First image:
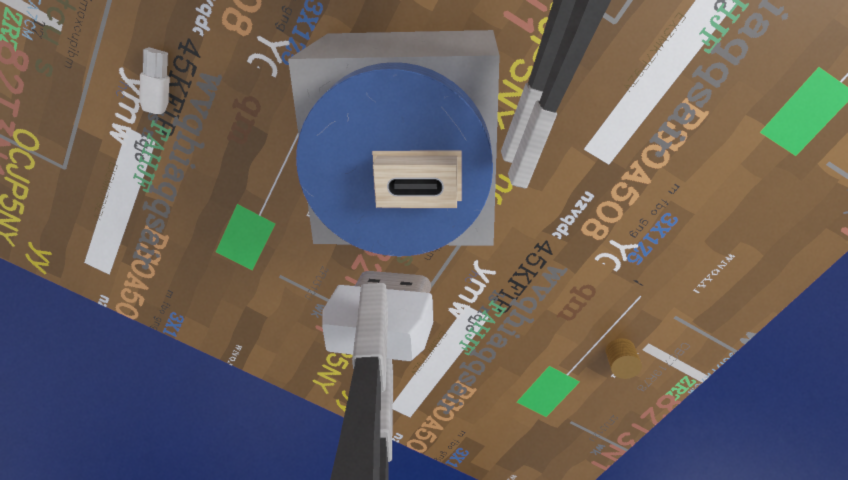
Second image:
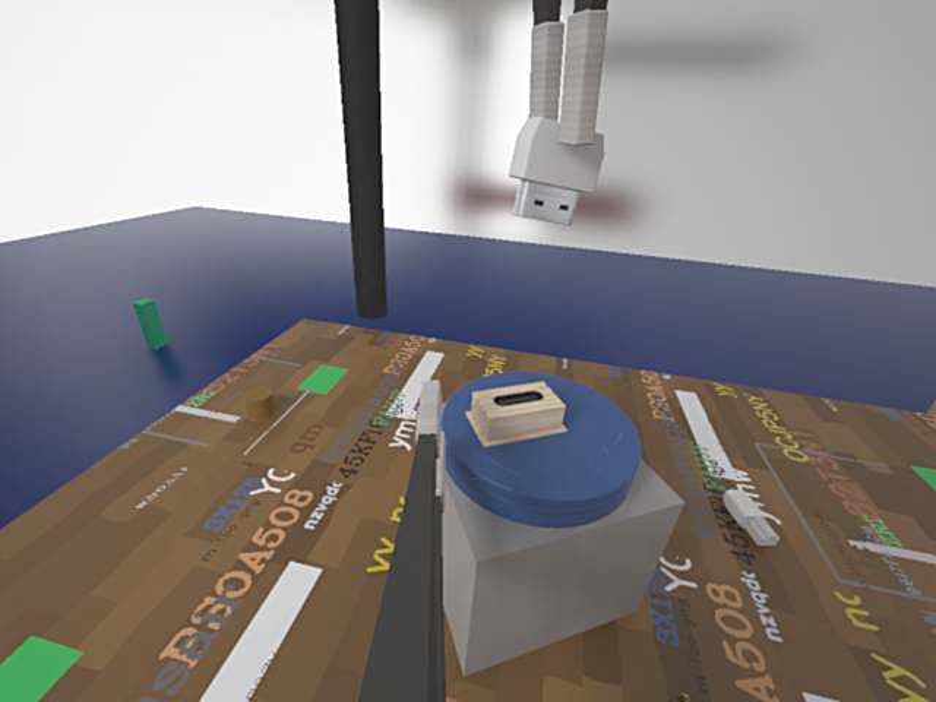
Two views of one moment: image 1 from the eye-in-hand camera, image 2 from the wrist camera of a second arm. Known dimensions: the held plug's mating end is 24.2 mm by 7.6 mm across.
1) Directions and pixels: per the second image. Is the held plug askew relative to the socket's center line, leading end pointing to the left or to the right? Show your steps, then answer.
Leading end at x=542, y=219
20 mm back along its center line: x=556, y=161
If it were straight, that would be at x=550, y=160
The difference has a component of 6.3 px to the right
At about 2.89 px/mm, that's 6.3 / 2.89 = 2.2 mm
Its rear end leans asin(2.2 / 20) = 6° that way, so its leading end points to the left
Answer: Left

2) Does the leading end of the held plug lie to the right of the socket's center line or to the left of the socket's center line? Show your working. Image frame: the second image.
Leading end at x=542, y=219, socket at x=518, y=398
Gap along the axis ≈ 79.9 mm
Pushed straight in, it lands at x=517, y=397
Its miss has a component of 1.6 px to the left
Scale that way ≈ 2.18 px/mm
Offset = 1.6 / 2.18 = 0.7 mm
Answer: Left

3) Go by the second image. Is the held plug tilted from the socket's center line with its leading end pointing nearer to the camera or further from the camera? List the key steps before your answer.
If it were straight, the held plug would be seen about 80° from end-on
It's seen about 86° from end-on
Its rear end leans 86 - 80 = 6° further from the camera, so its leading end points nearer to the camera
Answer: Nearer
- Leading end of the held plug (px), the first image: x=395, y=282
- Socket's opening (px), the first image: x=415, y=187
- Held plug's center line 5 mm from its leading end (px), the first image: x=391, y=290
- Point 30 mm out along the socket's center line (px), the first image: x=408, y=215
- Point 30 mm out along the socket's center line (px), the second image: x=526, y=340
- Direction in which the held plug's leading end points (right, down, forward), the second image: [-0.19, 0.90, 0.39]
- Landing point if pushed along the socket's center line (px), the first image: x=416, y=188

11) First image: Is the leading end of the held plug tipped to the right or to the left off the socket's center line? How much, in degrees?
8 degrees right

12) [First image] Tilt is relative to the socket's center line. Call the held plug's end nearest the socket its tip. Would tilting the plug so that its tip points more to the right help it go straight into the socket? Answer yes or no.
no
